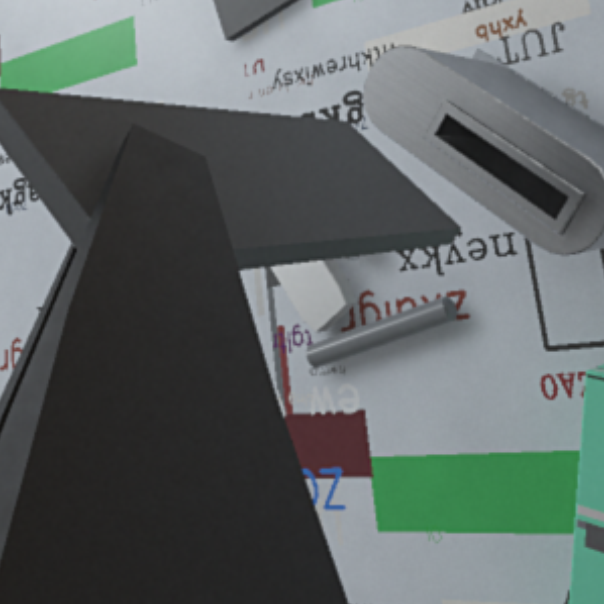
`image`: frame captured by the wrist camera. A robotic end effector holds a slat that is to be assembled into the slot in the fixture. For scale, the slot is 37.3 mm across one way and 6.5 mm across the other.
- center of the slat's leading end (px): [396, 180]
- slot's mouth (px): [498, 164]
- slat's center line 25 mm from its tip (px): [331, 180]
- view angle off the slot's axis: 25°
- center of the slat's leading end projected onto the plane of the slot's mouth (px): [477, 178]
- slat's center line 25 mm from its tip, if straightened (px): [329, 181]
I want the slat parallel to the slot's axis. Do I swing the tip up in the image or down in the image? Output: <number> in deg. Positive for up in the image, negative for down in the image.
1
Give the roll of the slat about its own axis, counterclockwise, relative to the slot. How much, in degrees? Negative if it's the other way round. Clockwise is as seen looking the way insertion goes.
-6
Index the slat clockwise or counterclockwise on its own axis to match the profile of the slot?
counterclockwise
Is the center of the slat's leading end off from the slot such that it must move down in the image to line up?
no
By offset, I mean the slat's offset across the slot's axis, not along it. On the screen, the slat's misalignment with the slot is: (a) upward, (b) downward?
(b) downward
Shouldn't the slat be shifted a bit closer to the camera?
Yes
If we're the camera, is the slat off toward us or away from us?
away from us
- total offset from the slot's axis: 0.0065 m
